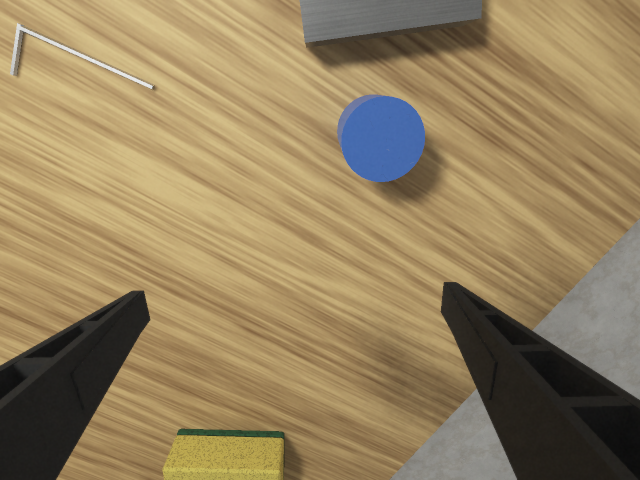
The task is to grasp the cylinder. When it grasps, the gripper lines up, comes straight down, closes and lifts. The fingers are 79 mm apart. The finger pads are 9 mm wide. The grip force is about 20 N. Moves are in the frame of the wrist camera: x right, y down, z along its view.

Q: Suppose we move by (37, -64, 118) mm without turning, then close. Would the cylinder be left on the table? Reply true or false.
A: false
